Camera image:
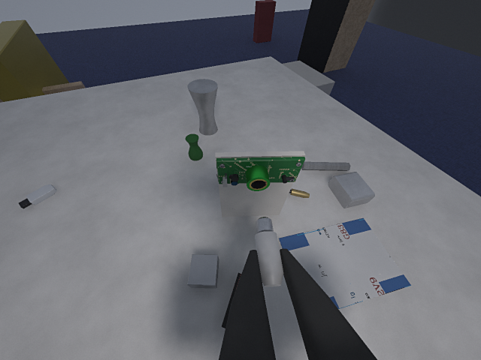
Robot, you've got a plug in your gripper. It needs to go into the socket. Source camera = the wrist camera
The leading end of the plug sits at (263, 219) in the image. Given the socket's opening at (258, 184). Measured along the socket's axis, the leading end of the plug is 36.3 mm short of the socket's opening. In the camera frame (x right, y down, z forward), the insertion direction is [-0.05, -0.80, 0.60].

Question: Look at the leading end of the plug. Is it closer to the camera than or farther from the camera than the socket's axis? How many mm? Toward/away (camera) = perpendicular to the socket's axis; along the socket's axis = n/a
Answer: 0 mm
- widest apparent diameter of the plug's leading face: 11 px
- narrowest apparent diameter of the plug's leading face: 5 px
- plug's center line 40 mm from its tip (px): (270, 270)
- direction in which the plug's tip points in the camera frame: [-0.05, -0.80, 0.60]
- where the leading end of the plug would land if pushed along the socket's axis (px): (258, 184)
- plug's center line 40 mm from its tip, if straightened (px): (270, 270)
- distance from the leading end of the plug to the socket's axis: 0 mm
